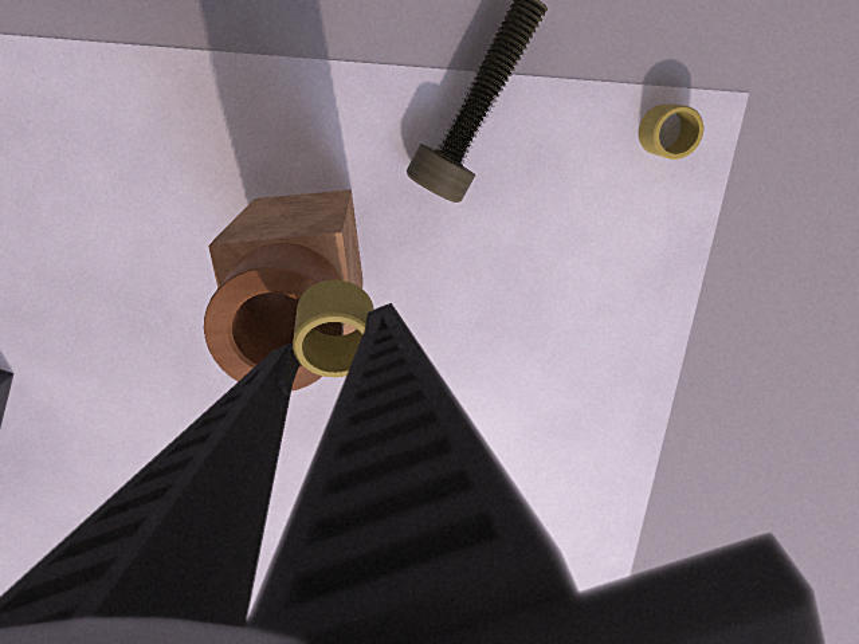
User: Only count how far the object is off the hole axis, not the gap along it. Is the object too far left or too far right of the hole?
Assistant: right
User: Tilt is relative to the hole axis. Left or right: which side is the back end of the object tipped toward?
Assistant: Right
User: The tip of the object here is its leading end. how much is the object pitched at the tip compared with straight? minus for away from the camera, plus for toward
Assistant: +13°
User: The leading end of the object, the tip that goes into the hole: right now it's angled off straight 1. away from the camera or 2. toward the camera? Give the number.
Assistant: 2
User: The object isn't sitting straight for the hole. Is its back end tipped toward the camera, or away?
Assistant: Away
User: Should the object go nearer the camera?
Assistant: No
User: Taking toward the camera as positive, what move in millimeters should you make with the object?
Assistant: -10.9 mm
